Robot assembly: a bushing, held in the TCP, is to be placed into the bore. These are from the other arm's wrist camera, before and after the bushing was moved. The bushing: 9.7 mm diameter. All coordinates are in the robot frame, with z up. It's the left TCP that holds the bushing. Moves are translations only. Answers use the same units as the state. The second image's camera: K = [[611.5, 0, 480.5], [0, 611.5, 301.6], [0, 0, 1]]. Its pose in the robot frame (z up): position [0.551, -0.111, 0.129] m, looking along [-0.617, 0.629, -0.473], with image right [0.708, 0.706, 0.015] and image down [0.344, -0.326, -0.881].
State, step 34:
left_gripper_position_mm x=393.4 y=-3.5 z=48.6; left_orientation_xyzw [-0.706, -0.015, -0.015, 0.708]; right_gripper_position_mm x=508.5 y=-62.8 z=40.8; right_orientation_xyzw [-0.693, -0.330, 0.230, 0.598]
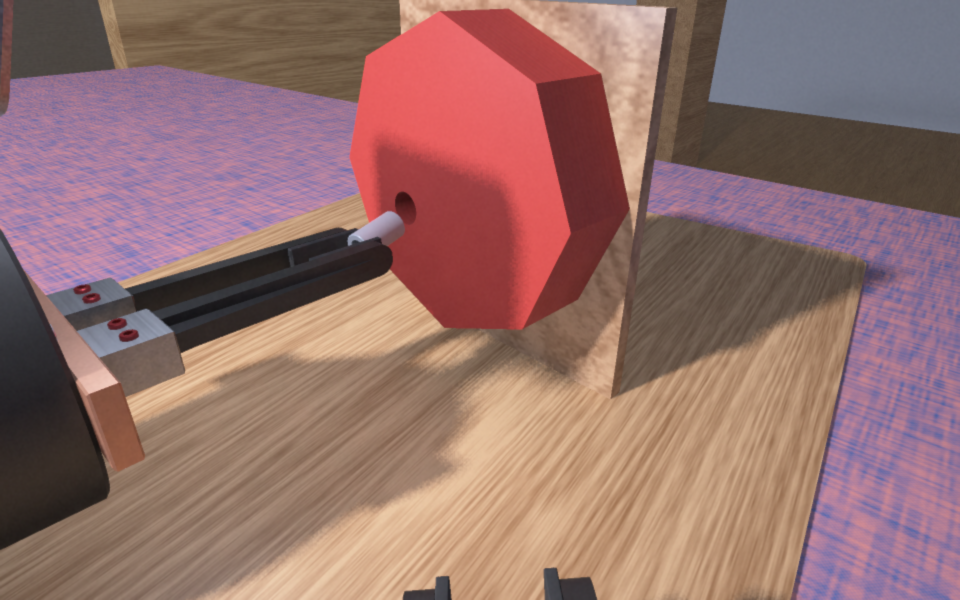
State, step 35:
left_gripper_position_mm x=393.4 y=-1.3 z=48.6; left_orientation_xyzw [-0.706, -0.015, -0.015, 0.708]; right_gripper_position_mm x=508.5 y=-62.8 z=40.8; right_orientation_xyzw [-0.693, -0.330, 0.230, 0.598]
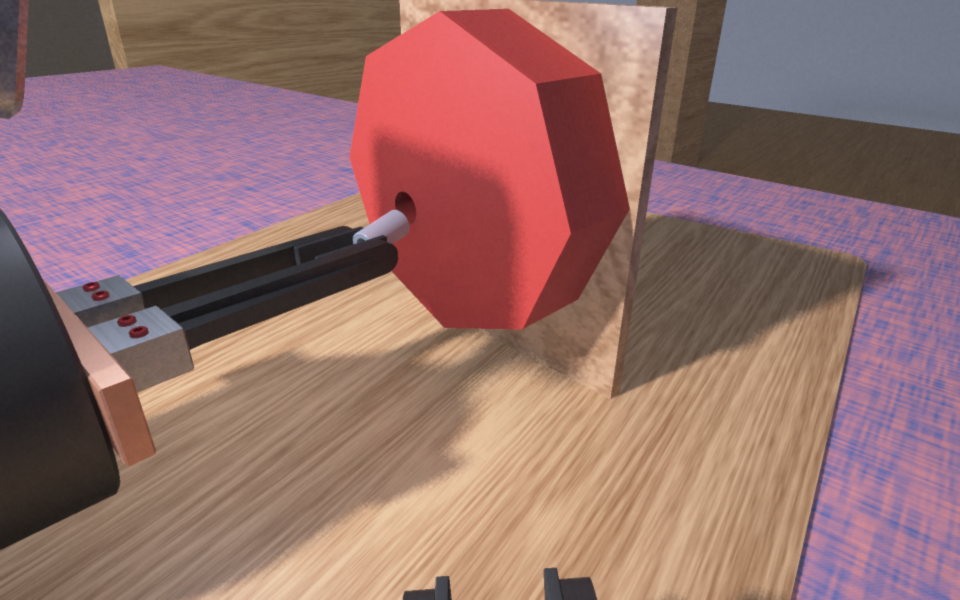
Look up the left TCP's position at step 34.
x=393.4 y=-3.5 z=48.6

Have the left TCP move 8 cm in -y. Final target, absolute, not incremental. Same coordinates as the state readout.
x=393.4 y=-81.3 z=48.6
